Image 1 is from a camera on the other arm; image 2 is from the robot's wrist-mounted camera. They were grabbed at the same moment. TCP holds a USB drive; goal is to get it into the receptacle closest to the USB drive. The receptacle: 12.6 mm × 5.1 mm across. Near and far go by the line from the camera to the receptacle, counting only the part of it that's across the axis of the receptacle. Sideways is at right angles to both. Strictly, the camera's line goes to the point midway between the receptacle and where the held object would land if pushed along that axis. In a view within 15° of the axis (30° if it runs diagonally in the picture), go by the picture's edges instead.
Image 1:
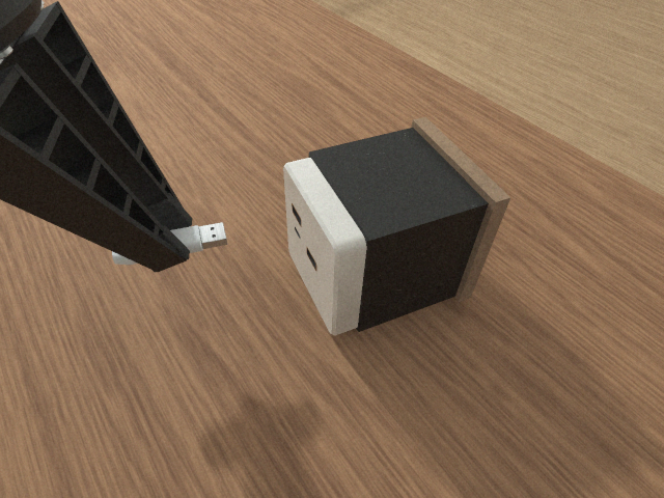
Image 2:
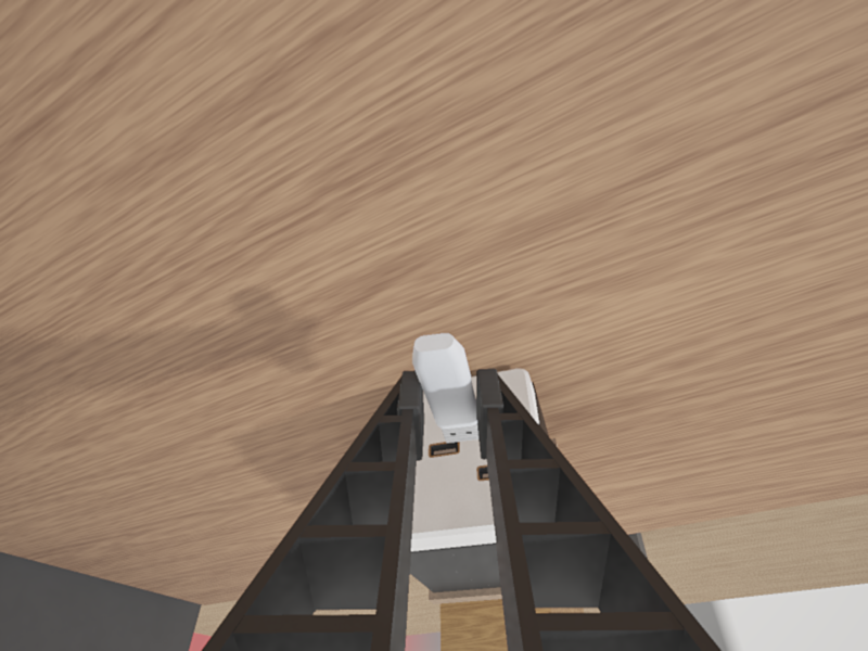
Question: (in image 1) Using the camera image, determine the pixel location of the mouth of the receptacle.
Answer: [296, 215]
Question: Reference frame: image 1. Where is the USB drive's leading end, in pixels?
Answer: [225, 233]
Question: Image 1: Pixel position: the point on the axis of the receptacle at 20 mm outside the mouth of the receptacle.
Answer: [260, 225]
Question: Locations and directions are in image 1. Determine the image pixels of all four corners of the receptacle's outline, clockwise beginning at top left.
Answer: [292, 204], [300, 219], [301, 226], [292, 211]
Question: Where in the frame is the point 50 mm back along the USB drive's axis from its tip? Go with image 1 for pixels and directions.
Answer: [118, 253]
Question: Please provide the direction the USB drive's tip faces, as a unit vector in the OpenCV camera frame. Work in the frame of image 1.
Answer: [0.95, -0.20, 0.23]
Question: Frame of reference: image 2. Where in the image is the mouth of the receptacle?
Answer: [493, 471]
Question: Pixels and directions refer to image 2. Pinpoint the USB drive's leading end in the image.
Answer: [463, 435]
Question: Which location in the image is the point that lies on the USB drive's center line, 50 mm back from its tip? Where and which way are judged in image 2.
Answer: [435, 347]
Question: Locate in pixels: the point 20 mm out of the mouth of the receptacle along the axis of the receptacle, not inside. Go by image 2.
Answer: [482, 449]
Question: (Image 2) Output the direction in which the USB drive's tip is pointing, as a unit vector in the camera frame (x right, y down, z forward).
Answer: [0.19, 0.64, 0.75]
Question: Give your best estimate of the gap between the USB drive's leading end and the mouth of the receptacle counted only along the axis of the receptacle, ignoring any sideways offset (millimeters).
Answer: 39 mm
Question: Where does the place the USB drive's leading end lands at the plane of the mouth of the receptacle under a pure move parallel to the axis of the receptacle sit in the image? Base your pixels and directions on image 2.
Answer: [488, 481]
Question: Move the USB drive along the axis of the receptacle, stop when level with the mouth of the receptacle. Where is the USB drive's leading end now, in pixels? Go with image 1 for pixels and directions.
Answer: [298, 213]
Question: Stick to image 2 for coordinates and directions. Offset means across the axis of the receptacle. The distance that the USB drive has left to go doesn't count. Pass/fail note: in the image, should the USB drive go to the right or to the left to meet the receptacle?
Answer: To the right
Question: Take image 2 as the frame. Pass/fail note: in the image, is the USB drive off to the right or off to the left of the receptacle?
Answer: Off to the left
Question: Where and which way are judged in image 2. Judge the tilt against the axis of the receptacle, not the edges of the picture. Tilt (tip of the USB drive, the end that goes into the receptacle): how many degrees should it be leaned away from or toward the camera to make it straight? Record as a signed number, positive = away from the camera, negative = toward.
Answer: -3°
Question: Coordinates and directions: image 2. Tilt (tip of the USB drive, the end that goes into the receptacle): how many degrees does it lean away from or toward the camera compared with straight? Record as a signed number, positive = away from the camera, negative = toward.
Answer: 3°
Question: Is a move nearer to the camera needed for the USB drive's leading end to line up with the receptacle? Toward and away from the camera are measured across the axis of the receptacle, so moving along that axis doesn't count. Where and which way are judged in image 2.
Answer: No
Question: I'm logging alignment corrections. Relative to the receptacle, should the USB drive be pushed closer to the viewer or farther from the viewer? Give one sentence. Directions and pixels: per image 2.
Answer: It should be pushed farther from the viewer.
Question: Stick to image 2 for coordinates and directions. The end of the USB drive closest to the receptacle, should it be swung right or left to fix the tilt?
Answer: It should be swung right.
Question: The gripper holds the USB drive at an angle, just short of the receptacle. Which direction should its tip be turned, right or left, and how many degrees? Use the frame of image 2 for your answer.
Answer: Right, 6 degrees
